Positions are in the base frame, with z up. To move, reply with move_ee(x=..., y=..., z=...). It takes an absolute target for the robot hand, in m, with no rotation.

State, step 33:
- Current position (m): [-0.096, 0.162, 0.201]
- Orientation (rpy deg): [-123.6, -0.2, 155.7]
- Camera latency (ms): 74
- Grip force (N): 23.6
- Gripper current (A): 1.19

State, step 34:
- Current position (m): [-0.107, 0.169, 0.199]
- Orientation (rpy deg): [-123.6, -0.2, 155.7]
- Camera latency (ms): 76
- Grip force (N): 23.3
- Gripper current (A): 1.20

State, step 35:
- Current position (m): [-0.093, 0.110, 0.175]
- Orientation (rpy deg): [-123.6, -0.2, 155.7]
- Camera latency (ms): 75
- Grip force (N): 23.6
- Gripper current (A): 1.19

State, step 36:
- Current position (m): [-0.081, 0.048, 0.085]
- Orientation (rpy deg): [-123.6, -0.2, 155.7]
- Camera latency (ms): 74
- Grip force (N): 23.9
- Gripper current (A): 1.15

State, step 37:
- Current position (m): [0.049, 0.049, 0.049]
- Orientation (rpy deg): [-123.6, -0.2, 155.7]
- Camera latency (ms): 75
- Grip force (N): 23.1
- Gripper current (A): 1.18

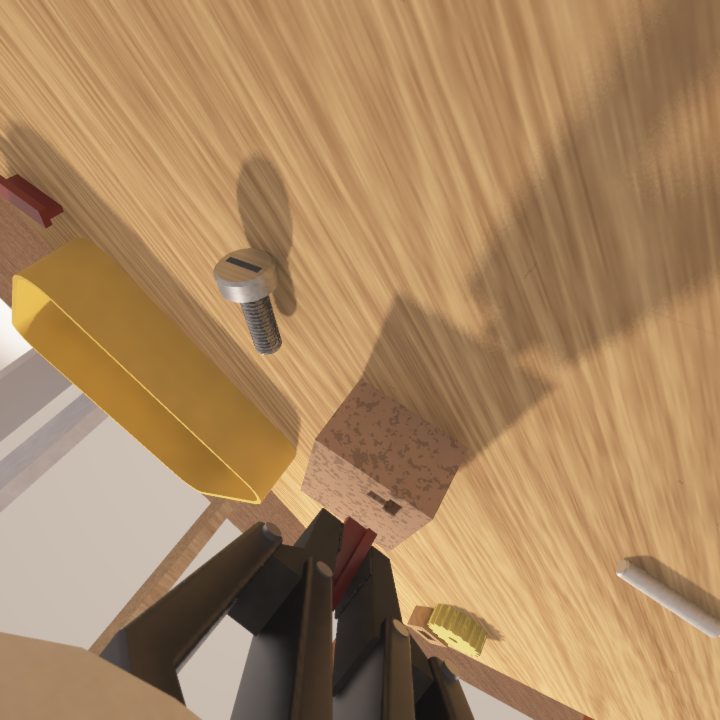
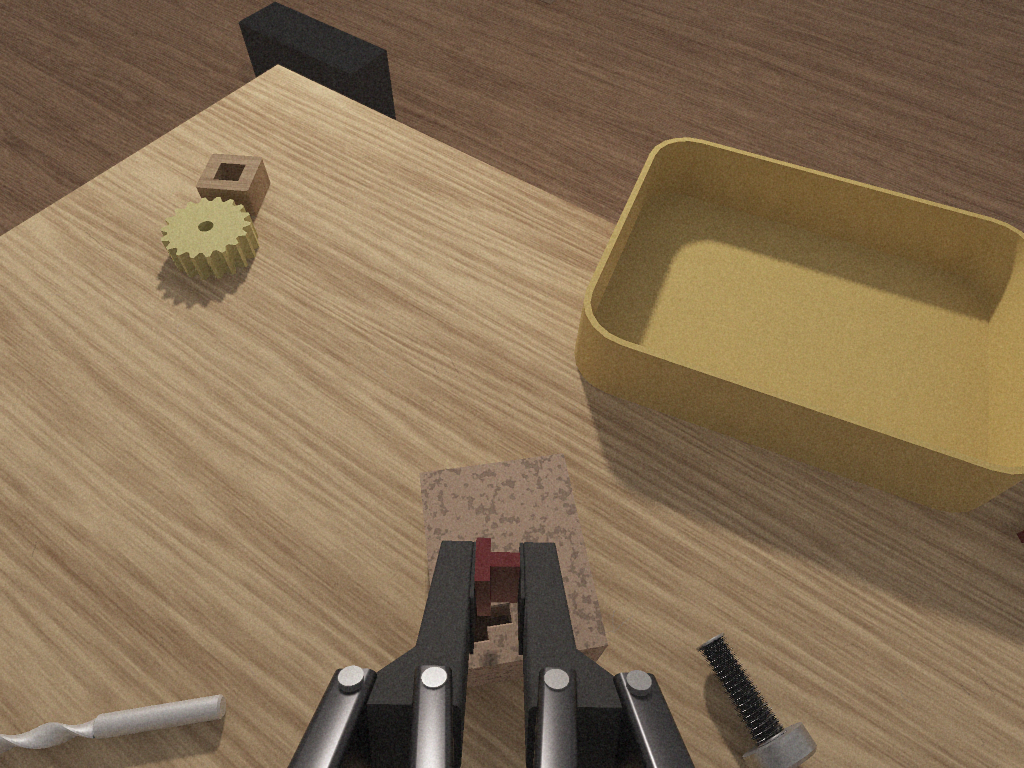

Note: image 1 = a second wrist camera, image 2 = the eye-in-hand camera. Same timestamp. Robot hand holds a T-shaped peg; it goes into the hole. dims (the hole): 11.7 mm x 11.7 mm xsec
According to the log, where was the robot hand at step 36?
[-0.081, 0.048, 0.085]
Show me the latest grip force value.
23.1 N
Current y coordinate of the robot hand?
0.049 m
